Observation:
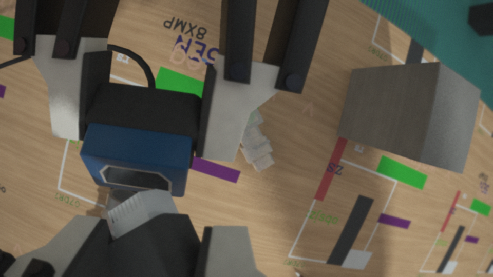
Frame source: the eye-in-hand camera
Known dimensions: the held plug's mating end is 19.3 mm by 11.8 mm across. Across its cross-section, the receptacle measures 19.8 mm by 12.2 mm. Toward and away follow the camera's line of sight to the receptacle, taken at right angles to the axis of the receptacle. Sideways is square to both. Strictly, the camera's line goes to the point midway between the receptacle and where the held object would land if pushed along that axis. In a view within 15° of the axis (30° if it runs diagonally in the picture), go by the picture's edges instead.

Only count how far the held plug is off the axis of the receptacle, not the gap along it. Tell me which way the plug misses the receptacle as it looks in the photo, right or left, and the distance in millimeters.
Right, 1 millimeter
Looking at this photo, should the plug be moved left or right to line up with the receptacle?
It should be moved left.
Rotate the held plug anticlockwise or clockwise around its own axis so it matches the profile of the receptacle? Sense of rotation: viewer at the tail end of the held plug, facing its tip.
Clockwise
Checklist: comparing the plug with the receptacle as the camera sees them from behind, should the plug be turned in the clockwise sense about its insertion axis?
Yes
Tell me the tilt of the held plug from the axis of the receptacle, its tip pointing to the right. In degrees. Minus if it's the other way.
-28
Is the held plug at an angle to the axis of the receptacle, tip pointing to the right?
No
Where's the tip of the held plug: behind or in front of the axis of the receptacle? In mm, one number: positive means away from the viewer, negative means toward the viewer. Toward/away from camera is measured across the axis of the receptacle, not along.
7
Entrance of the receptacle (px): (135, 178)
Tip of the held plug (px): (135, 203)
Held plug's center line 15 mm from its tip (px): (153, 249)
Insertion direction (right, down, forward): [0.00, -0.85, 0.53]
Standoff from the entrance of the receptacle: 5 mm
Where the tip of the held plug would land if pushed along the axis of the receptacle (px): (138, 187)
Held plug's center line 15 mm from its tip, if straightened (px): (128, 252)
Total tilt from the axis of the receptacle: 28°
